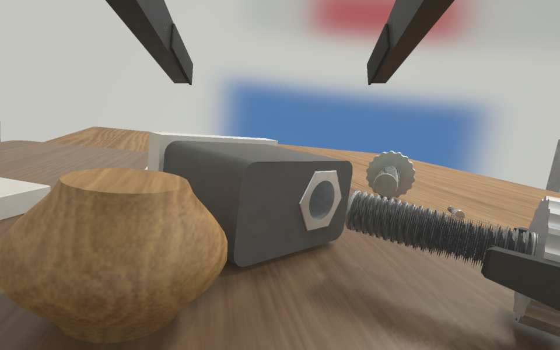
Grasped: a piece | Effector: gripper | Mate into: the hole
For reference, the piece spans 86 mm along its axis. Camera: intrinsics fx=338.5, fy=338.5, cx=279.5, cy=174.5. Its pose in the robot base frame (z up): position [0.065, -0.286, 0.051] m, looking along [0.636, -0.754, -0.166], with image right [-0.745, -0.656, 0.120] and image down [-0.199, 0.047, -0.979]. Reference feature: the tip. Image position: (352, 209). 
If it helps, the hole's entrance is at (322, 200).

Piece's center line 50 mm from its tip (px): (469, 241)
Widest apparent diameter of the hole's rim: 41 px
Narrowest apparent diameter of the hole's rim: 23 px
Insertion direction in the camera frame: [-0.70, -0.20, 0.68]
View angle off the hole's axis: 55 degrees
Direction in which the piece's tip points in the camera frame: [-0.84, -0.21, 0.50]
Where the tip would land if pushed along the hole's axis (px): (322, 199)
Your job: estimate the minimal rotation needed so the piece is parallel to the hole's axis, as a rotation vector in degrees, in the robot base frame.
[0, 1, -13]
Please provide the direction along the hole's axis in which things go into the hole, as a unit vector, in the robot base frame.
[1.00, -0.06, 0.00]
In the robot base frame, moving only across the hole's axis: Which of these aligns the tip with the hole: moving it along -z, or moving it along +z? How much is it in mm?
-z, 0.3 mm
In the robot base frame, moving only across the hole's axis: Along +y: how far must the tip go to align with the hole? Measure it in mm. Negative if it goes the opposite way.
-0.2
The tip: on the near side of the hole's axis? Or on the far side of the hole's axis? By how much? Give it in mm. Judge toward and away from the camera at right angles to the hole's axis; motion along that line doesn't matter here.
Near side, 0.3 mm
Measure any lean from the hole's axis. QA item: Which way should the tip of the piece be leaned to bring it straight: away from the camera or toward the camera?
The tip should be leaned 13° away from the camera.
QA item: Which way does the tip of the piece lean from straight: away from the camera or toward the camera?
The tip leans 13° toward the camera.
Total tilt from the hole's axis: 13 degrees
